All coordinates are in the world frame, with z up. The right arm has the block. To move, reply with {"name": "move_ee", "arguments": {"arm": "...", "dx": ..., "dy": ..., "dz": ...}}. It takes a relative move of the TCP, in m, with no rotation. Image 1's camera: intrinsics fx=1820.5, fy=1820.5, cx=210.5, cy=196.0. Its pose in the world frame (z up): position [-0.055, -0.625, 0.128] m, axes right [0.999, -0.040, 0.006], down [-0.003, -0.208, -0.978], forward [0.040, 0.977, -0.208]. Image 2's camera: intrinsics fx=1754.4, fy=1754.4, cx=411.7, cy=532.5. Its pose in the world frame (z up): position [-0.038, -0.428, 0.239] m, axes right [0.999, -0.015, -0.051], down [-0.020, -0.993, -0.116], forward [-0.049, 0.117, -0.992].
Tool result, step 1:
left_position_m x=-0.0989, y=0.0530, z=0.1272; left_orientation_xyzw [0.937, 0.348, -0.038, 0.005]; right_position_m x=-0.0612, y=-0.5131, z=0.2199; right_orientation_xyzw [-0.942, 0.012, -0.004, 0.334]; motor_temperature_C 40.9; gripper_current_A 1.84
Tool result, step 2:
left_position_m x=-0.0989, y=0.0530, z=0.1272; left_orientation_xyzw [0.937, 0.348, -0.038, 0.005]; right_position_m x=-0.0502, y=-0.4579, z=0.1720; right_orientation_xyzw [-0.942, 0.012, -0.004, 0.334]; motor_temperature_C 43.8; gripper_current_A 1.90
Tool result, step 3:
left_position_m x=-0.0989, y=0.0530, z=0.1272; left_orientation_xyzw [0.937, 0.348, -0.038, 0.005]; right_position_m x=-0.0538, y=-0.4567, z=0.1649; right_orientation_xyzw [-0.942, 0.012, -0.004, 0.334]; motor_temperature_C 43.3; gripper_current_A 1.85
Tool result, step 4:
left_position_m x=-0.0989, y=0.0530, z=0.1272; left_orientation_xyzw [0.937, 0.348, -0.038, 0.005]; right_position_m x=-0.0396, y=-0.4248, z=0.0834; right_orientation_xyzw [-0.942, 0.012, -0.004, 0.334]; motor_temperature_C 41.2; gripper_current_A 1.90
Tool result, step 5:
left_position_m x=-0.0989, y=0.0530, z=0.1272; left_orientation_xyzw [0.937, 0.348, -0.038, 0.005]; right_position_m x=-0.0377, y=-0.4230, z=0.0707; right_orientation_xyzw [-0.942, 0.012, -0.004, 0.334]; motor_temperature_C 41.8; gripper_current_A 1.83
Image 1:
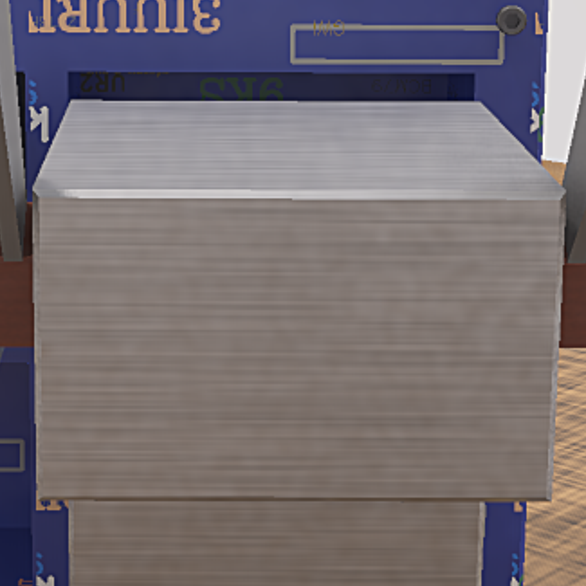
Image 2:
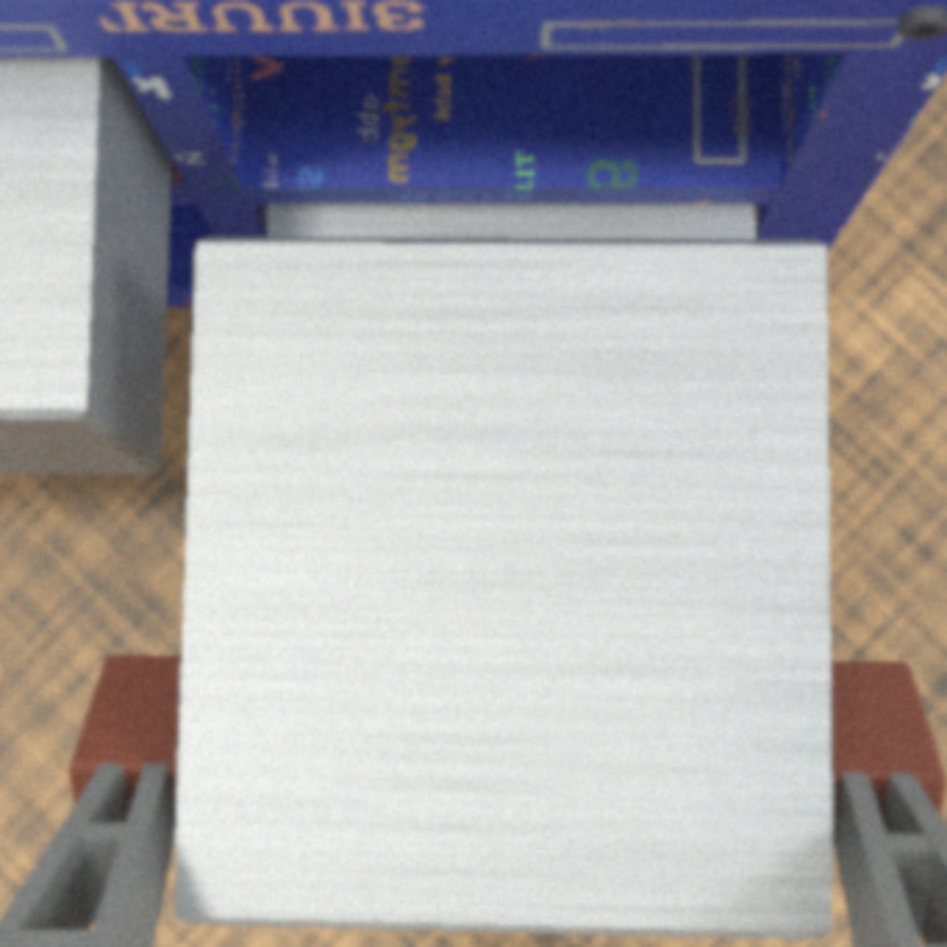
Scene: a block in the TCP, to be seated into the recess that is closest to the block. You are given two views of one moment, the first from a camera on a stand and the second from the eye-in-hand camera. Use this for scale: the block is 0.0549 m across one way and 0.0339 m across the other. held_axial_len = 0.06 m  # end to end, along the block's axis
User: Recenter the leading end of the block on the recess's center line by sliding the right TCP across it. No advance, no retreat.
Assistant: {"name": "move_ee", "arguments": {"arm": "right", "dx": 0.0001, "dy": 0.0000, "dz": -0.0001}}

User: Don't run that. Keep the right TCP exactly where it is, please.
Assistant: {"name": "move_ee", "arguments": {"arm": "right", "dx": 0.0000, "dy": 0.0000, "dz": 0.0000}}
